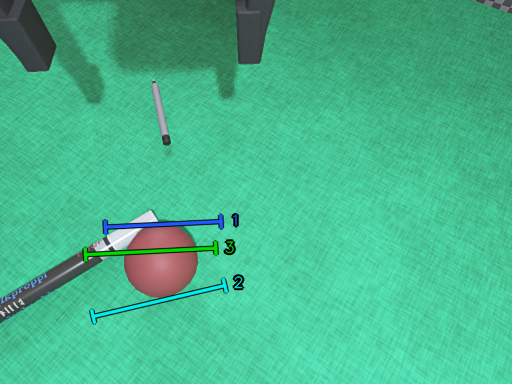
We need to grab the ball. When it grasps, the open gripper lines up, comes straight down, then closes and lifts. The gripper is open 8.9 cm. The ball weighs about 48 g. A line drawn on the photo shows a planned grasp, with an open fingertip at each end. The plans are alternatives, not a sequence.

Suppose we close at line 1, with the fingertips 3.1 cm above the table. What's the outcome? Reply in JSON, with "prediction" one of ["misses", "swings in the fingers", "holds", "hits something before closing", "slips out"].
{"prediction": "slips out"}

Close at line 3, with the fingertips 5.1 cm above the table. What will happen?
It slips out of the fingers as they lift.

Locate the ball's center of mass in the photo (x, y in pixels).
[161, 260]
